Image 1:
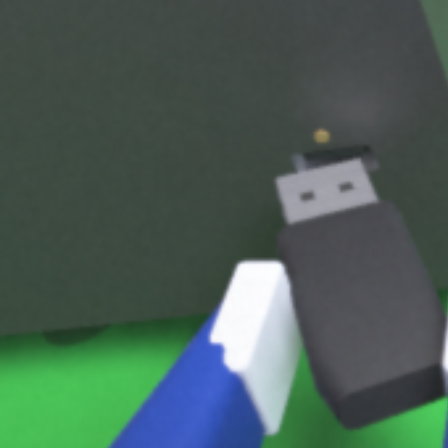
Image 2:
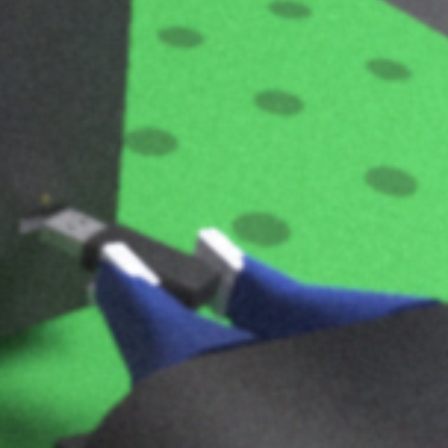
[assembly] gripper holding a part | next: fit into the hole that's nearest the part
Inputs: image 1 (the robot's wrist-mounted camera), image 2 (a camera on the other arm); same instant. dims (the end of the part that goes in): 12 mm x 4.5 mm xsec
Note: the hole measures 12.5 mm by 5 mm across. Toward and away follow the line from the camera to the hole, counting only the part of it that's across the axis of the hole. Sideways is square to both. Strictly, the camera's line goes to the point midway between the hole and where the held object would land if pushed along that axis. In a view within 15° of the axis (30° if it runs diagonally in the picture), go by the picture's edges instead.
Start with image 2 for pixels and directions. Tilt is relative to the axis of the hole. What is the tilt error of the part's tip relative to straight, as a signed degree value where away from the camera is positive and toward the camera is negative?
-18°
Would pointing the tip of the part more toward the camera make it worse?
Yes
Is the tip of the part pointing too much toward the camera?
Yes
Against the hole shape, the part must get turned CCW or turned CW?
CCW
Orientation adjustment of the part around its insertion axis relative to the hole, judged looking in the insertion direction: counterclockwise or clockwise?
counterclockwise
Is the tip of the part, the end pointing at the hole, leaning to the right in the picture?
No
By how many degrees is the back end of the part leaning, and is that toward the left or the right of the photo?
19°, toward the right.
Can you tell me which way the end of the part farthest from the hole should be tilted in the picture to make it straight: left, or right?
Left
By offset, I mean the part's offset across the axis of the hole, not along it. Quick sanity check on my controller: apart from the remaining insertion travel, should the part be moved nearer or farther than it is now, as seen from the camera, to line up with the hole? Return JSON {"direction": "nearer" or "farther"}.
{"direction": "farther"}
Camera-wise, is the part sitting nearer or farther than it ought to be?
nearer
